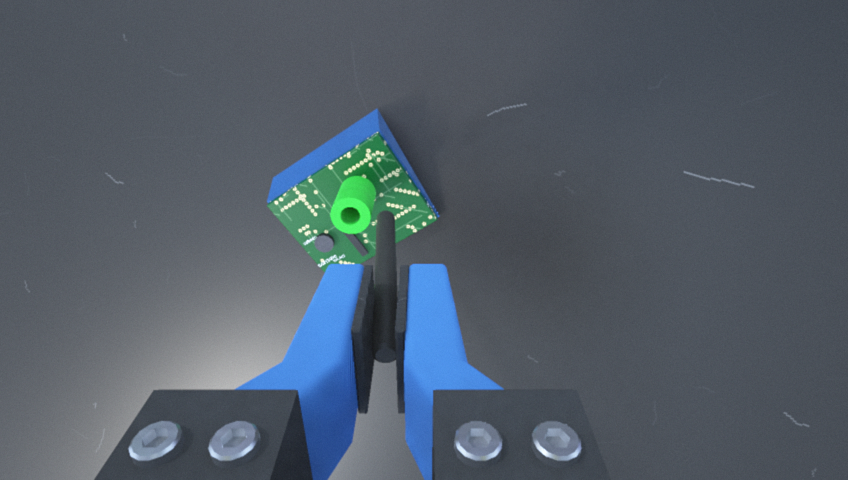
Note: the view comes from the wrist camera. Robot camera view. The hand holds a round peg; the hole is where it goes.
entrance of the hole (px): [350, 216]
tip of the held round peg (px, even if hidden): [385, 217]
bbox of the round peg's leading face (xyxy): [378, 211, 392, 223]
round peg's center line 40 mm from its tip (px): [385, 321]
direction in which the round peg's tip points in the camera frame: [-0.07, -0.51, 0.86]
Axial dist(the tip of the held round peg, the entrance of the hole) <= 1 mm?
yes
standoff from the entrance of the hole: 0.3 mm
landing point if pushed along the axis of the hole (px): [385, 217]
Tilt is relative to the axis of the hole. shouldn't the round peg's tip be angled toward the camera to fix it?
no
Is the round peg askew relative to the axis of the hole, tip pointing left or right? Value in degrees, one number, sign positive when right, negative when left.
-5
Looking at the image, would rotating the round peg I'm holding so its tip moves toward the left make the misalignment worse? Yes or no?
Yes
